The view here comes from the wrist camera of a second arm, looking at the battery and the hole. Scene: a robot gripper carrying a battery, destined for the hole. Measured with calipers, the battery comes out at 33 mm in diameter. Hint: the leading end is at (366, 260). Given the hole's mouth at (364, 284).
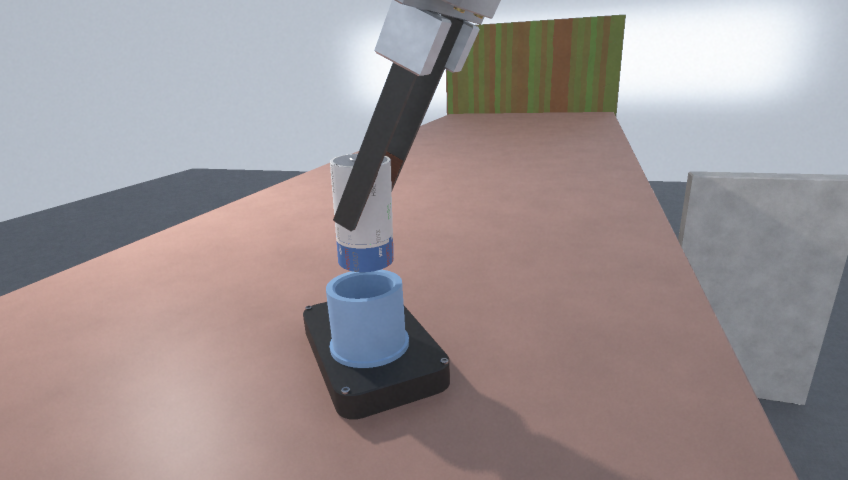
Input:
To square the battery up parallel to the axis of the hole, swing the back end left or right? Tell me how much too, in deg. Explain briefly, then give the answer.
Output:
Leading end at (366, 260)
30 mm back along its center line: (363, 212)
If it were straight, that would be at (361, 212)
The difference has a component of 1.6 px right
At about 1.75 px/mm, that's 1.6 / 1.75 = 0.9 mm
Its back end leans asin(0.9 / 30) = 2° that way, so its leading end points left
Answer: 2 degrees left
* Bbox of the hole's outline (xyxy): [334, 272, 393, 297]
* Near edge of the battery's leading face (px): (367, 272)
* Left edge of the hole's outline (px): (334, 287)
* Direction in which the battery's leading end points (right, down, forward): [0.00, 0.92, 0.39]
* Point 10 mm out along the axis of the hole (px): (362, 269)
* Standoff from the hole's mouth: 15.9 mm
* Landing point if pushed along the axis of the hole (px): (368, 284)
